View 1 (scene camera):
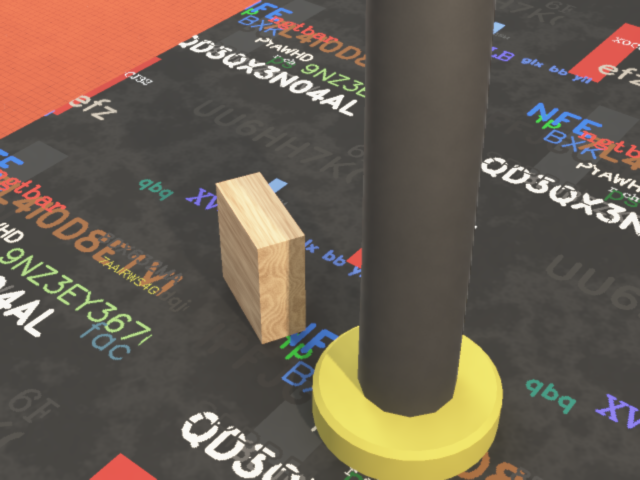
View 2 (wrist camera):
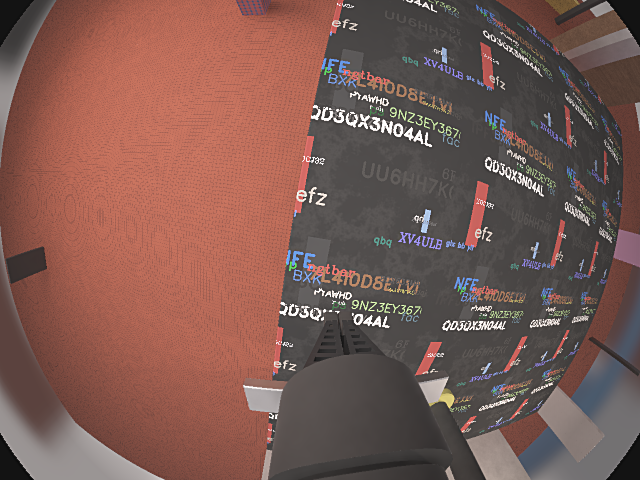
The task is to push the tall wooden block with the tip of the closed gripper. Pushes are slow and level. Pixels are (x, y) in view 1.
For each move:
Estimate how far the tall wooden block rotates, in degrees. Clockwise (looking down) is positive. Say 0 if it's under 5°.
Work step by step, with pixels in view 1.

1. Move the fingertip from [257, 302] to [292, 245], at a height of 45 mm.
Center of mass: [260, 257]
Looking along the push, its line passes 18 mm right of the center of mass.
Pushing on the right turns it counterclockwise.
Answer: -39
